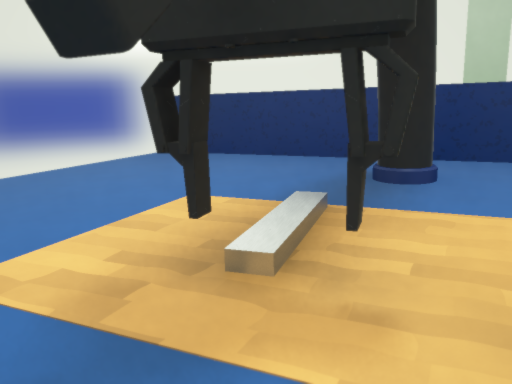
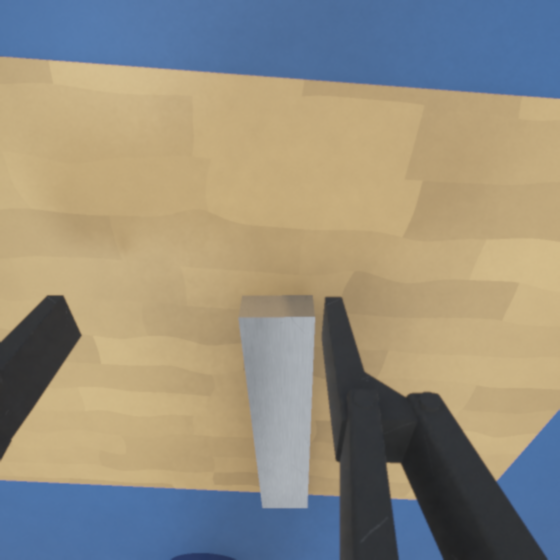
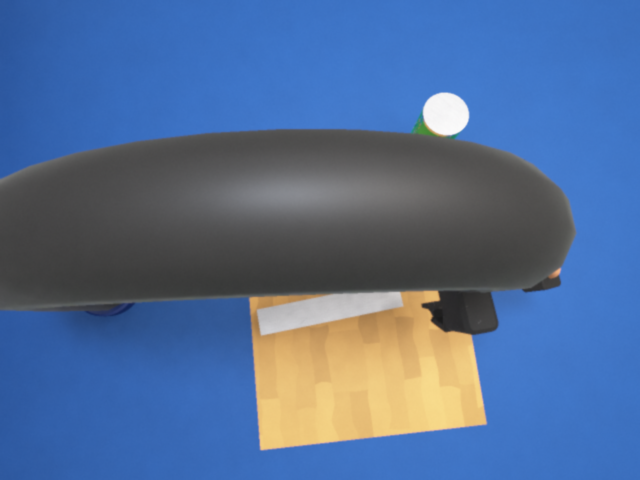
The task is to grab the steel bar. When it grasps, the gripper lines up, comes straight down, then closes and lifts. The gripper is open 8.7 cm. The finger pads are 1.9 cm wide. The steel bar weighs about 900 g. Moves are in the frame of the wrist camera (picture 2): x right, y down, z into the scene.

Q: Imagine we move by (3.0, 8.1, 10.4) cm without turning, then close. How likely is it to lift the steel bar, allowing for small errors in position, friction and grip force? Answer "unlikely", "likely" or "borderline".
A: likely
